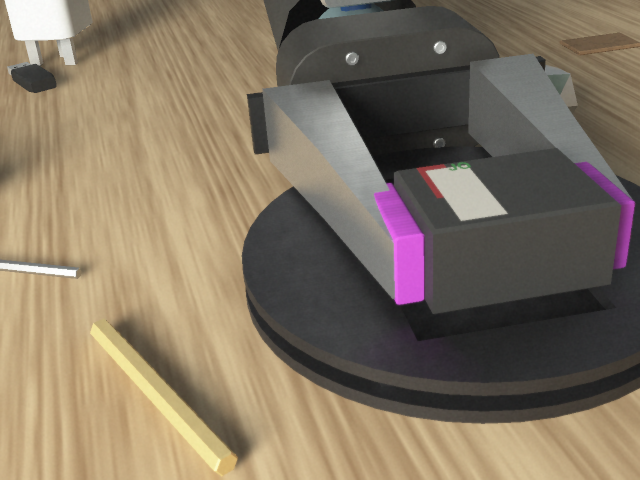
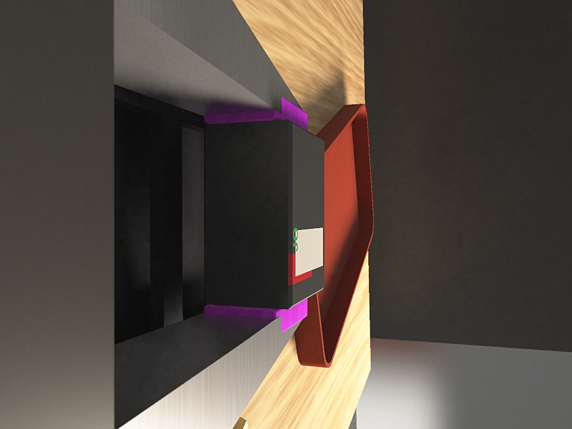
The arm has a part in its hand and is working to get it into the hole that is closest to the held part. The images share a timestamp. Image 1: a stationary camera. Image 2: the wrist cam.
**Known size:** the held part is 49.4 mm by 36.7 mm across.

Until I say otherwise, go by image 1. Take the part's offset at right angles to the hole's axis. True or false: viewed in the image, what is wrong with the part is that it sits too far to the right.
True
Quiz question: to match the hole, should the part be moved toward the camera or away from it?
Toward it
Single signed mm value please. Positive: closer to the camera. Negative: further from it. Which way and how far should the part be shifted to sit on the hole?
1
